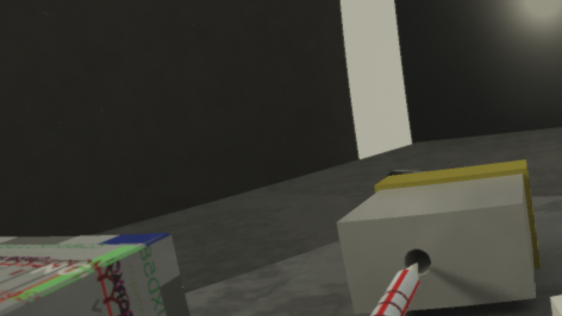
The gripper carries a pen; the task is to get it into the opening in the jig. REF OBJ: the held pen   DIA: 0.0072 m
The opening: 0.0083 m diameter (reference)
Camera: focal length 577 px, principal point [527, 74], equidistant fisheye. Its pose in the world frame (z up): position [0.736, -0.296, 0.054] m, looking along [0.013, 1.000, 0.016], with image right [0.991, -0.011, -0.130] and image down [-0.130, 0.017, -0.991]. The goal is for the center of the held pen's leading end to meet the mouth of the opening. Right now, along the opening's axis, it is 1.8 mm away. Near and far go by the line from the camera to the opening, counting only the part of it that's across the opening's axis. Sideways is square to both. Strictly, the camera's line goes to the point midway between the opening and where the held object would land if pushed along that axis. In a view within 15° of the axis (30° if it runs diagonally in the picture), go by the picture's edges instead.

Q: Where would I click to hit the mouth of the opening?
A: [417, 262]

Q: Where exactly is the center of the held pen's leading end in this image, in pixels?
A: [416, 263]

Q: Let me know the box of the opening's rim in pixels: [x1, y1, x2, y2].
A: [405, 249, 430, 274]

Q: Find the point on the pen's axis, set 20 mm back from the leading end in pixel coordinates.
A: [404, 285]

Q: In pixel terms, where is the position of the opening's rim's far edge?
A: [411, 272]

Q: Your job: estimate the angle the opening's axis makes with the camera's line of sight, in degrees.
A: 20.5

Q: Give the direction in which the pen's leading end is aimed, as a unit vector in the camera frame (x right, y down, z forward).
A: [-0.01, 0.01, 1.00]

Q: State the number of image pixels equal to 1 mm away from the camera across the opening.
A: 2.9

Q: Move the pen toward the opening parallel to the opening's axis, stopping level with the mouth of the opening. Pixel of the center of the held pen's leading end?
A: [417, 262]

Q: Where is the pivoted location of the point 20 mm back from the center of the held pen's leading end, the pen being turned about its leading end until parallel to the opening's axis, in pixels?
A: [404, 285]

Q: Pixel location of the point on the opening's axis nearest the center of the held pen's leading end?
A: [416, 263]

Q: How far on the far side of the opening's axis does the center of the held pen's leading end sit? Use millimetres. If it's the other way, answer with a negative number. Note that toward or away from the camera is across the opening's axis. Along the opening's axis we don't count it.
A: 0.0

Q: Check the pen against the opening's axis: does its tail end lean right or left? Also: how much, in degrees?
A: 0.3° right

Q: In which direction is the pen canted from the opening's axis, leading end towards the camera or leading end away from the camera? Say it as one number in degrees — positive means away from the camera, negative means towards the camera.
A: -0.1

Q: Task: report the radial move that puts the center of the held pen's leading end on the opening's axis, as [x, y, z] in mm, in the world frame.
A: [0.0, 0.0, 0.0]

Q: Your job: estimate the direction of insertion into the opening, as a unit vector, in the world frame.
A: [0.00, 1.00, 0.00]
